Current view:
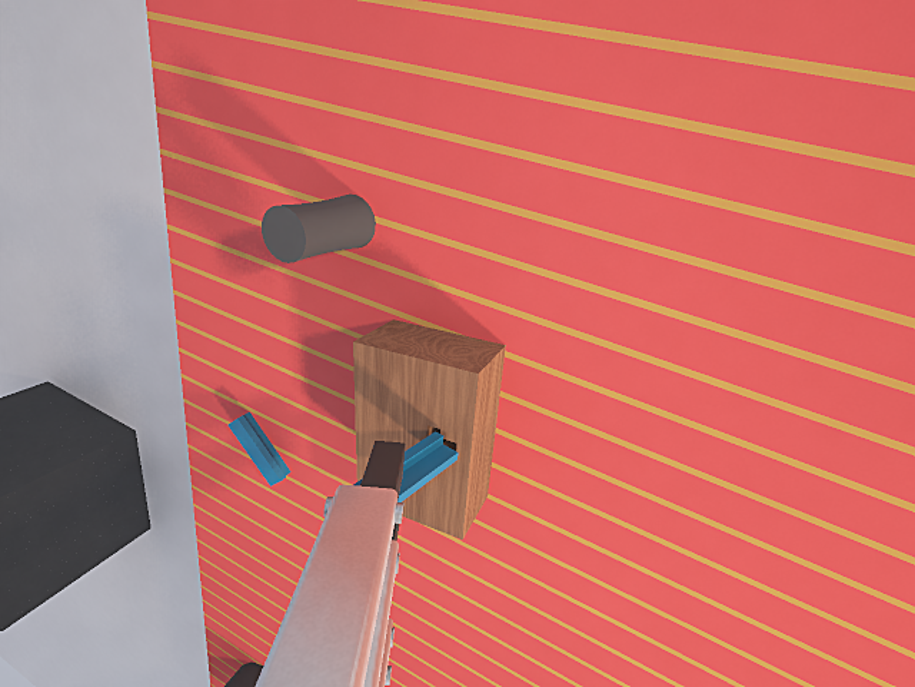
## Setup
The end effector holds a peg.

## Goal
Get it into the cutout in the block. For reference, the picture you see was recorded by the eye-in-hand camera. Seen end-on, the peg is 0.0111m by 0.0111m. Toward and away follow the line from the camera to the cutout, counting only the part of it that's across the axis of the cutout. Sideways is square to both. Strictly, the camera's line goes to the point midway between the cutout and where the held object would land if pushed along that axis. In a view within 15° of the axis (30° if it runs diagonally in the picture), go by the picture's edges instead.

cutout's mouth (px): (441, 443)
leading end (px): (446, 449)
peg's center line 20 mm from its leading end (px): (409, 475)
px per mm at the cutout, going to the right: 2.6
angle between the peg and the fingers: 37 degrees
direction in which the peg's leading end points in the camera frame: [0.60, -0.29, 0.74]
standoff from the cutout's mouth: 2.7 mm
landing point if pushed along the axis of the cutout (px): (449, 446)
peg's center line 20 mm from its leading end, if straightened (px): (420, 480)
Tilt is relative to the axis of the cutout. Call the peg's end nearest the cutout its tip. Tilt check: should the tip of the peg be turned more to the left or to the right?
left
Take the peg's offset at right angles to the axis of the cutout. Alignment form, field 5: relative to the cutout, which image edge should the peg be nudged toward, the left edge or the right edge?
Left edge
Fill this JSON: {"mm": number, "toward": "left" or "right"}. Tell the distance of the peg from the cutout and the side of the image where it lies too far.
{"mm": 2.8, "toward": "right"}
